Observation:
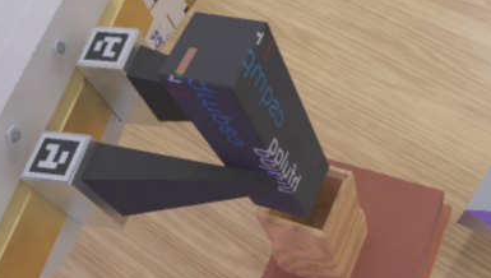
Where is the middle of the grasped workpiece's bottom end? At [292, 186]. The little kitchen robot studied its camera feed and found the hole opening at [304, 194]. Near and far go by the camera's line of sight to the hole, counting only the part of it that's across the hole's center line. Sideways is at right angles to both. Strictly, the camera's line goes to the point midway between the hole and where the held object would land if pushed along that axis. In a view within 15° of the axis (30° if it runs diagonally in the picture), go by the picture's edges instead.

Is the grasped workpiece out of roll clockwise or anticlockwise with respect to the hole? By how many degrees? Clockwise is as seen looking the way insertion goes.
Anticlockwise, 1°
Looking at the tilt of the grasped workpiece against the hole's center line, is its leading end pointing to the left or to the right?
Right
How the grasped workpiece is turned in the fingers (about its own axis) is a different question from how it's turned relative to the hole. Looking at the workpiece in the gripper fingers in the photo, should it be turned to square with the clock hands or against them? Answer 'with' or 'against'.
against
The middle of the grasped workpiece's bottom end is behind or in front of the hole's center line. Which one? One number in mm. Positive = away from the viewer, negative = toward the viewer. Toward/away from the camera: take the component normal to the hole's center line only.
-2
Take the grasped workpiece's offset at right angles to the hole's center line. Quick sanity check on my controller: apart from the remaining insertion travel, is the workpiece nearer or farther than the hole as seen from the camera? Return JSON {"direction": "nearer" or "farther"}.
{"direction": "nearer"}
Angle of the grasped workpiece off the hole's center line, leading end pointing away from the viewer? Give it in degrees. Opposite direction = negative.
-3
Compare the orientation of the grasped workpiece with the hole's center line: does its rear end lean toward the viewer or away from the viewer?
Away
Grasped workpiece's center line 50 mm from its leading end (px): [242, 101]
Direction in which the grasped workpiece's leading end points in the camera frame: [0.17, 0.43, 0.89]
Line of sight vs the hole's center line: 29°
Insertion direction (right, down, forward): [0.07, 0.42, 0.91]
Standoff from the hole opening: 12 mm
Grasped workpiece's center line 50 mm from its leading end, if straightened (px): [259, 102]
